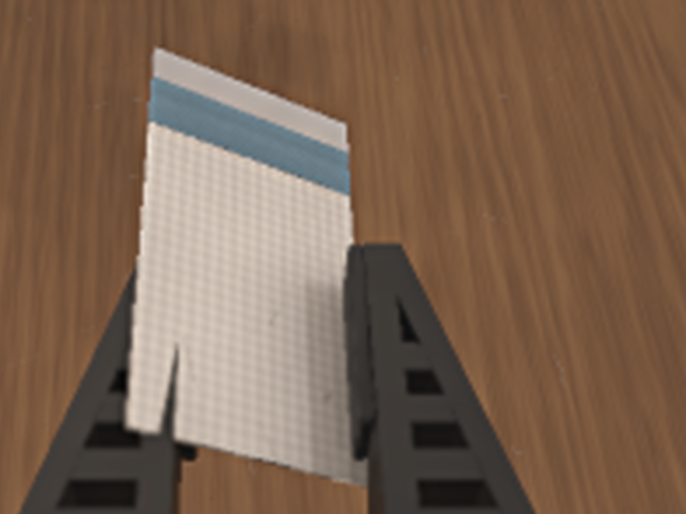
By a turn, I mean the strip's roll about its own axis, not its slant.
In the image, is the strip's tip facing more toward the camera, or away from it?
away
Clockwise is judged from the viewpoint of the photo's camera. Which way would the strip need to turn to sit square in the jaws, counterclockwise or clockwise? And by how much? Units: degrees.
counterclockwise, 28 deg
